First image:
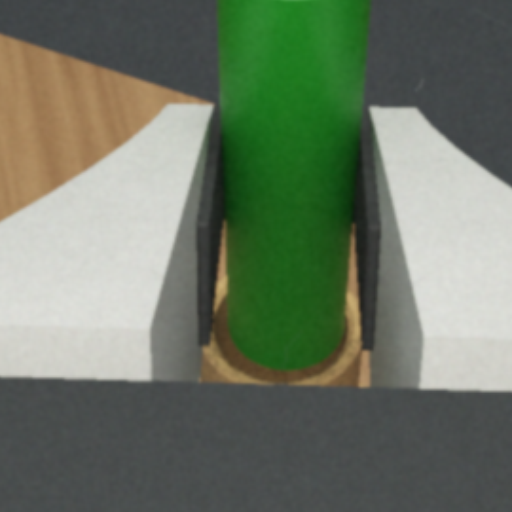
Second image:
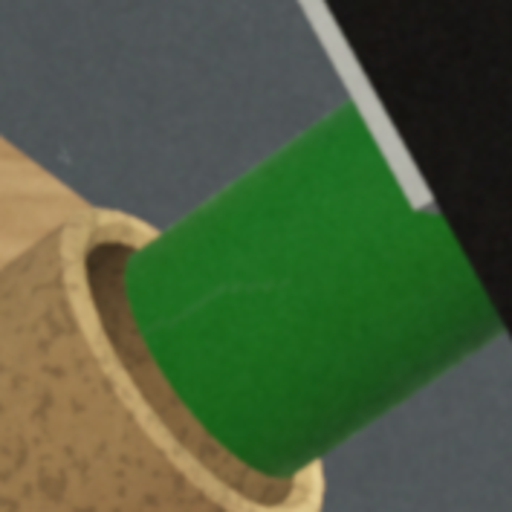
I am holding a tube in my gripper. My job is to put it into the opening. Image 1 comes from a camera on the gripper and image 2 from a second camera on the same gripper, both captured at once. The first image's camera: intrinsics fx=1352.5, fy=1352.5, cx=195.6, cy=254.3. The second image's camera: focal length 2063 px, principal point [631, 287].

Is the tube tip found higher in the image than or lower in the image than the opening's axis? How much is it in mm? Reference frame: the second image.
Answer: Lower, 0.3 mm
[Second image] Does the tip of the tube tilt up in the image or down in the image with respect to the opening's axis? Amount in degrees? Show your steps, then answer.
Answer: Tip at [217, 362]
10 mm back along its center line: [370, 256]
If it were straight, that would be at [369, 255]
The difference has a component of 1.3 px down in the image
At about 19.65 px/mm, that's 1.3 / 19.65 = 0.1 mm
Its rear end leans asin(0.1 / 10) = 1° that way, so its tip points up in the image
So: Up, 1°
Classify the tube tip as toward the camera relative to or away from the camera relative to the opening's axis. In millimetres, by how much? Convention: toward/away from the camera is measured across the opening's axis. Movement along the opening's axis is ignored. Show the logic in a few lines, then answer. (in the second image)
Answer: The second image: tip at [217, 362], opening at [203, 365]
The first image: tip at [286, 322], opening at [280, 322]
Let g be the gap along the axis, d the offset away from the second image's camera, and s the offset downward in the second image
s ≈ 0.3 mm
In the second image it looks 0.7 mm out along the axis: 0.93 g + 0.36 d = 0.7
In the first image it looks 0.0 mm out along the axis: 0.58 g + 0.74 d + 0.33 s = 0.0
Solving: g = 1.2 mm, d = -1.0 mm
So: Toward, 1.0 mm
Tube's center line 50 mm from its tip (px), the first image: [293, 5]
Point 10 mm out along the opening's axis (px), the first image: [281, 272]
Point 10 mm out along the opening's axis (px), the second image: [353, 259]
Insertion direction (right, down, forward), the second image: [-0.81, 0.55, 0.18]
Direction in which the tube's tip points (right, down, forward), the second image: [-0.82, 0.55, 0.17]
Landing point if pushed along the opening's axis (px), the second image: [201, 374]
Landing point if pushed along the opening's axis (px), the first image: [286, 327]
